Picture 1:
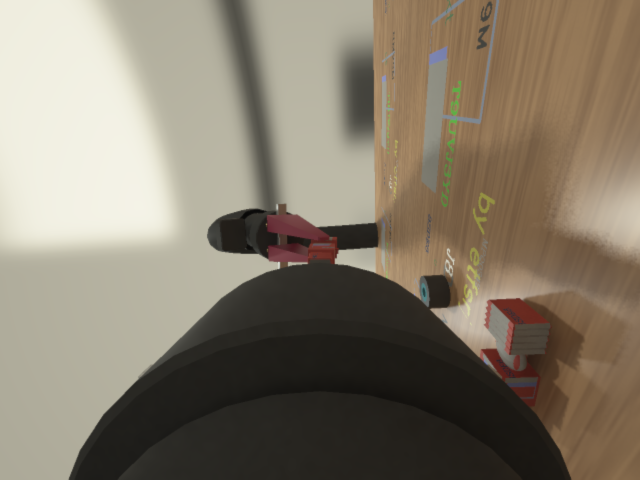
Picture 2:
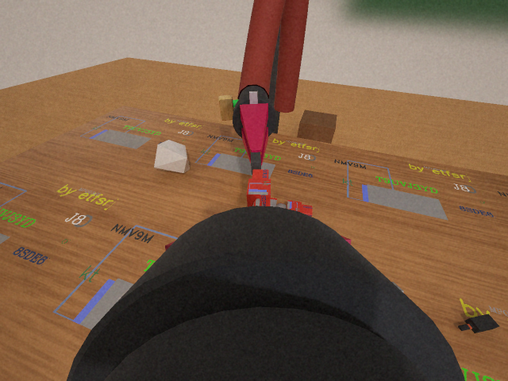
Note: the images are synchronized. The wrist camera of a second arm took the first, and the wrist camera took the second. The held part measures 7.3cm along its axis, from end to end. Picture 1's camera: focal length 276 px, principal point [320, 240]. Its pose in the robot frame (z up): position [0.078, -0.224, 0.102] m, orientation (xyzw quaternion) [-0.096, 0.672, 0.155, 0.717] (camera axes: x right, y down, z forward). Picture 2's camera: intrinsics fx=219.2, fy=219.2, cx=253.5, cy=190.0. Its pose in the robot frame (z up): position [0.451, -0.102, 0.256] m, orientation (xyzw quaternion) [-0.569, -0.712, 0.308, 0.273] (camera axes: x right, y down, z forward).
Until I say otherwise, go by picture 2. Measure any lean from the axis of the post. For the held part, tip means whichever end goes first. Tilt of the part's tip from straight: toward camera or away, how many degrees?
Toward, 4°

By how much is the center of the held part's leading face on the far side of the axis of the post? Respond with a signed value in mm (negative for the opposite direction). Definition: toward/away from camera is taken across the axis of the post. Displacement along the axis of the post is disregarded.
-0.1
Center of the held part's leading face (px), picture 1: [319, 267]
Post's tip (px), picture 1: [319, 266]
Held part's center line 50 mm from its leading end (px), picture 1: [323, 250]
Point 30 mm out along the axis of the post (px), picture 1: [319, 258]
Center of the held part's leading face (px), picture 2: [260, 177]
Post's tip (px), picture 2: [256, 168]
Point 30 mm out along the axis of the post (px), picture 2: [256, 185]
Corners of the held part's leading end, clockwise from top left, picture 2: [252, 169], [268, 169], [268, 184], [253, 184]
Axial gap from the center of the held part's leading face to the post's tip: 16.5 mm
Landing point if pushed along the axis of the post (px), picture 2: [260, 168]
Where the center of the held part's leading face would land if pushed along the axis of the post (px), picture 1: [319, 272]

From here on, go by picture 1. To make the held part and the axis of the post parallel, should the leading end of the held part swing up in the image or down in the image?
Up

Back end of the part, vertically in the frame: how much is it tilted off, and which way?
5°, up
